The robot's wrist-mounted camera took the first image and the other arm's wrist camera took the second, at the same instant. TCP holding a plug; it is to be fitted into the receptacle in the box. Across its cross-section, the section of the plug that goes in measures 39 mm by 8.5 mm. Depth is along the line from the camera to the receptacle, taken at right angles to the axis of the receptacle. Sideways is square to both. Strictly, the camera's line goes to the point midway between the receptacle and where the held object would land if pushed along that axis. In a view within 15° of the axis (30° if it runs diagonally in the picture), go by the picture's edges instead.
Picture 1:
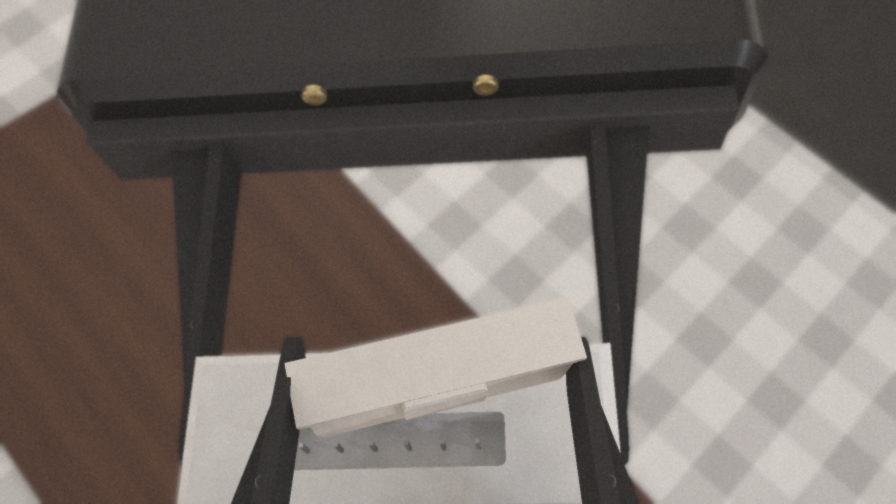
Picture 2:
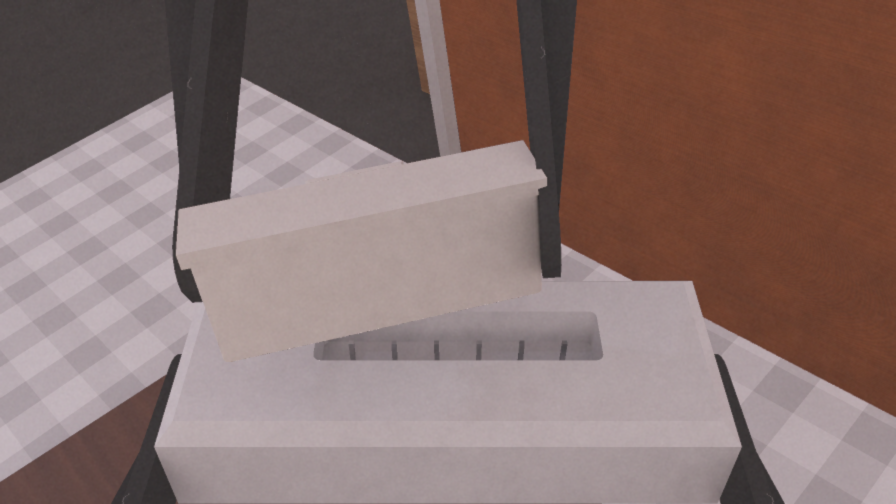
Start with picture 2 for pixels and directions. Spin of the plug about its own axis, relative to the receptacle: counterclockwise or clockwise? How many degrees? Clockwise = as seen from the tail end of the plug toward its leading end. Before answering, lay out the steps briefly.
Across its leading end, its midline runs from (223, 341) to (533, 272)
Matched to the receptacle, that would run from (227, 317) to (540, 295)
So it's rolled about 13° counterclockwise
Answer: counterclockwise, 13°

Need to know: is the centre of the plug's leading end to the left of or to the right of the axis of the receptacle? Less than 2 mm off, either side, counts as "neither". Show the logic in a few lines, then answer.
Leading end at (382, 306), receptacle at (458, 335)
Gap along the axis ≈ 12.5 mm
Pushed straight in, it lands at (387, 370)
Its miss has a component of 71.9 px left
Scale that way ≈ 7.33 px/mm
Offset = 71.9 / 7.33 = 9.8 mm
Answer: left

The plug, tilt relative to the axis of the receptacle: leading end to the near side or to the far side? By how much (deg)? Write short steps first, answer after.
Leading end at (382, 306)
10 mm back along its center line: (369, 241)
If it were straight, that would be at (377, 247)
The difference has a component of 6.7 px to the far side
At about 5.87 px/mm, that's 6.7 / 5.87 = 1.1 mm
Its tail end leans asin(1.1 / 10) = 6° that way, so its leading end points to the near side
Answer: near side, 6°

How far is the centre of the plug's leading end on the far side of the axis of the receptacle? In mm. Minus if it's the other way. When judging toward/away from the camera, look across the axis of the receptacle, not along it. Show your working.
Picture 2: leading end at (382, 306), receptacle at (458, 335)
Picture 1: leading end at (436, 382), receptacle at (387, 441)
Let g be the gap along the axis, d the offset away from picture 2's camera, and s the offset to the right in picture 2
s ≈ -9.8 mm
In picture 2 it looks 3.4 mm out along the axis: 0.66 g + 0.75 d + 0.05 s = 3.4
In picture 1 it looks 2.9 mm out along the axis: 0.27 g - 0.81 d + 0.52 s = 2.9
Solving: g = 12.4 mm, d = -5.7 mm
Answer: -5.7

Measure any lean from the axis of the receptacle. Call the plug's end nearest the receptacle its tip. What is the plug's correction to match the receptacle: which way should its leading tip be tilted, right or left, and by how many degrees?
Left, 5 degrees

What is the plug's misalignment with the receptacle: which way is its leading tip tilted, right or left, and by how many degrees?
Right, 5 degrees

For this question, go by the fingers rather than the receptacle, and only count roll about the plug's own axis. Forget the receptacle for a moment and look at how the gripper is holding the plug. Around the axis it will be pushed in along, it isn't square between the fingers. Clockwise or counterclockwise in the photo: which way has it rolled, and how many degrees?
counterclockwise, 14 degrees

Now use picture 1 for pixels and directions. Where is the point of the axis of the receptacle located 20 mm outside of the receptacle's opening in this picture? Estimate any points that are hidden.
(366, 410)

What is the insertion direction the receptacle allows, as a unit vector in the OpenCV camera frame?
[0.09, 0.43, 0.90]

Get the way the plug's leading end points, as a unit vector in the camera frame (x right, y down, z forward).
[-0.01, 0.33, 0.94]

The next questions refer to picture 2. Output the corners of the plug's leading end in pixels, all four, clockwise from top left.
(223, 319), (523, 253), (543, 293), (224, 365)

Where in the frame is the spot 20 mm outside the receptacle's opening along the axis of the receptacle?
(459, 227)

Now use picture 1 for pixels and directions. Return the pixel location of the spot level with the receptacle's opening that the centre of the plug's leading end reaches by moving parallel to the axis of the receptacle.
(443, 403)

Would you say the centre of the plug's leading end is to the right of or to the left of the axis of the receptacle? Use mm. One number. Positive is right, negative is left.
11.3

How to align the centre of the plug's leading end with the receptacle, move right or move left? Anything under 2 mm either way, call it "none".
left
